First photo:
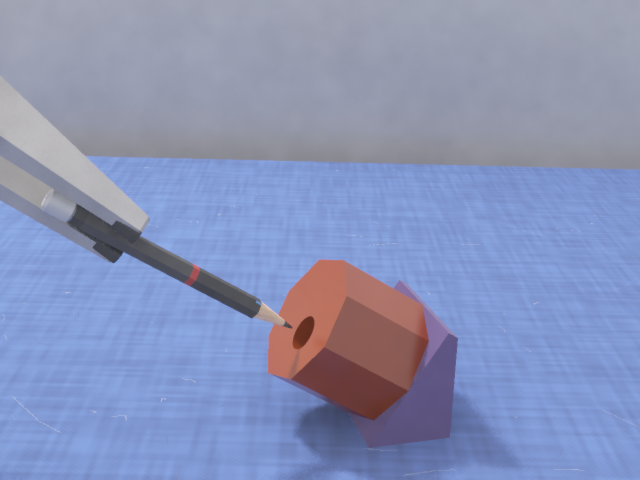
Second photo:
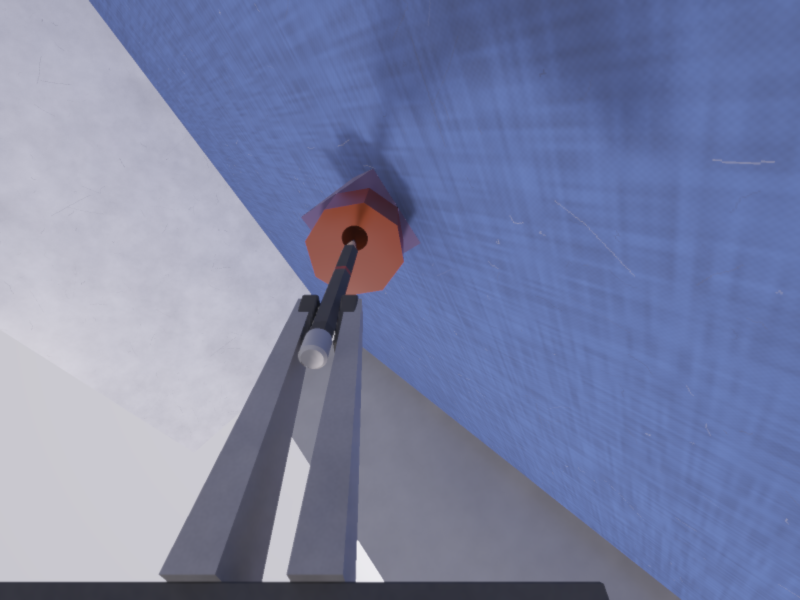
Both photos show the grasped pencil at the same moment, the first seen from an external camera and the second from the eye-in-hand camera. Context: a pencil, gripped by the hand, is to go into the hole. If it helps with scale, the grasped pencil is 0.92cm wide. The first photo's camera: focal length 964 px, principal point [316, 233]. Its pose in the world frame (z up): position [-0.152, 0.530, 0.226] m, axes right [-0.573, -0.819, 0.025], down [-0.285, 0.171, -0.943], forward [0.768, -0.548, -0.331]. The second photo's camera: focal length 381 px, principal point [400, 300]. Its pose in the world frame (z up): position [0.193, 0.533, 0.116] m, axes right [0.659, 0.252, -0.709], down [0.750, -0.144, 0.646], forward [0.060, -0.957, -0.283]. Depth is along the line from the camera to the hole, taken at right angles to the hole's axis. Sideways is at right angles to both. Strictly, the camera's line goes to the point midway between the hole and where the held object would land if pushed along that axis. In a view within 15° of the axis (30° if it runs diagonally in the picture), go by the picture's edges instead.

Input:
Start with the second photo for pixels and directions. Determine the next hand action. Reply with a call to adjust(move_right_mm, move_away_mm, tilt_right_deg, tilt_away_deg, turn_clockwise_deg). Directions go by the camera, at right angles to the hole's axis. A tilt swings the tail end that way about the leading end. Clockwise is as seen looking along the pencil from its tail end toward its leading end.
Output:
adjust(0.2, 0.5, 0, 0, 0)
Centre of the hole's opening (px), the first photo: [303, 332]
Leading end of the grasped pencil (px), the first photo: [292, 327]
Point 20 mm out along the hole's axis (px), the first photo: [265, 313]
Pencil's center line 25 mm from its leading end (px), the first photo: [244, 302]
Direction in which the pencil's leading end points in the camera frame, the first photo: [0.79, 0.46, 0.39]
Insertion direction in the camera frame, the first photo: [0.80, 0.46, 0.40]
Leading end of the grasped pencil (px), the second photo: [353, 240]
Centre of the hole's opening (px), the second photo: [354, 238]
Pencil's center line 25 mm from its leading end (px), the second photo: [348, 255]
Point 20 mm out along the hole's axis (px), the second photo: [350, 249]
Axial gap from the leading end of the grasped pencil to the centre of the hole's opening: 6.1 mm
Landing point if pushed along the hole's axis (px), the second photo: [354, 237]
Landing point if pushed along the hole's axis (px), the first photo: [303, 333]
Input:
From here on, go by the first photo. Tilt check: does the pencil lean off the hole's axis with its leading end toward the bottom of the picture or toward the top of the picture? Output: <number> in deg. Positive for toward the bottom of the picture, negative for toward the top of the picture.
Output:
0.1
